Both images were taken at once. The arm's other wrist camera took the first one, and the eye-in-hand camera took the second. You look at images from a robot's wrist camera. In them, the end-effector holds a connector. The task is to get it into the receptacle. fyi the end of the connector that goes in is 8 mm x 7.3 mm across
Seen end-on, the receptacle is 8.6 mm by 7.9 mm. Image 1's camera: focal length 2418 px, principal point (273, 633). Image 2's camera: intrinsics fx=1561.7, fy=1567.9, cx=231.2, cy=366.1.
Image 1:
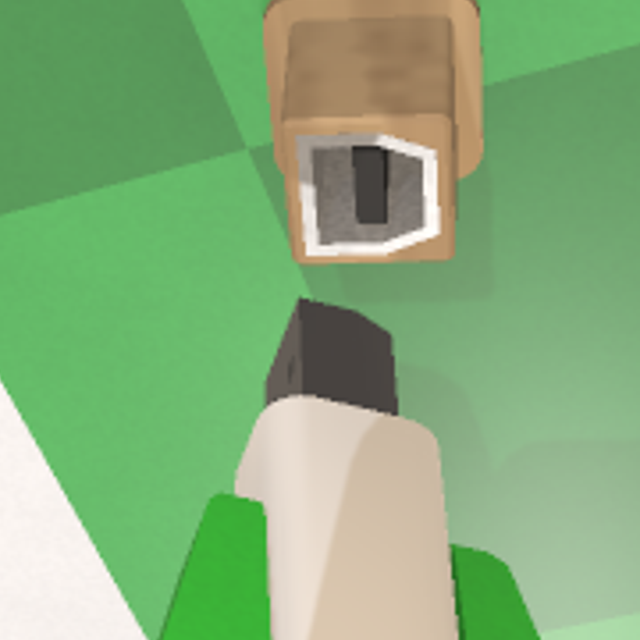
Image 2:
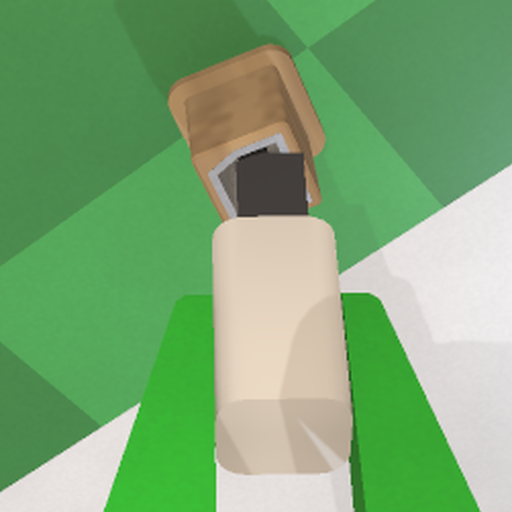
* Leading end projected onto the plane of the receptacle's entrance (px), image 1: (335, 265)
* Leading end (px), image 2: (268, 180)
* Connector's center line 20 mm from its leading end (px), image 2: (276, 303)
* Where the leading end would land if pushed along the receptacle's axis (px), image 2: (260, 132)
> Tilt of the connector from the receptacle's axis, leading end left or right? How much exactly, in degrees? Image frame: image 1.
4 deg left
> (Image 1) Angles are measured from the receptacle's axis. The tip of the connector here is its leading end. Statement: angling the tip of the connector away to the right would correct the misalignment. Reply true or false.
true
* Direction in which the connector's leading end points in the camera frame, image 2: [-0.02, -0.70, 0.71]
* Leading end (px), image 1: (330, 350)
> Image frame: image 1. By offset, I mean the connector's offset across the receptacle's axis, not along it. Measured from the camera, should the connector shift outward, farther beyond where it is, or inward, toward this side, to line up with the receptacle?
Inward
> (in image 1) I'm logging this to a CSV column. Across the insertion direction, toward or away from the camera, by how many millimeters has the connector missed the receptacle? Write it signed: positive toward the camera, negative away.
-6.5
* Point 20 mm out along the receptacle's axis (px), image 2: (275, 288)
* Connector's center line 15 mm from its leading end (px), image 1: (338, 489)
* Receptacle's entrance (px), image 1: (369, 194)
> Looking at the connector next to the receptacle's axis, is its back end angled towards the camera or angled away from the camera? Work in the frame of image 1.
Towards
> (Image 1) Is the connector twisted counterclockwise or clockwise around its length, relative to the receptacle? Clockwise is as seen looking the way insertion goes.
Clockwise
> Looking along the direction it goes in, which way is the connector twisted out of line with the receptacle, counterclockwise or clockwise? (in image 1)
It's twisted 22° clockwise out of line.
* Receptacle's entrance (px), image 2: (257, 182)
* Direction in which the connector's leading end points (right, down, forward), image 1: [-0.02, -0.70, 0.71]
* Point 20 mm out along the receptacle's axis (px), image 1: (359, 375)
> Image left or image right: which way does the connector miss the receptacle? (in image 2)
Image right
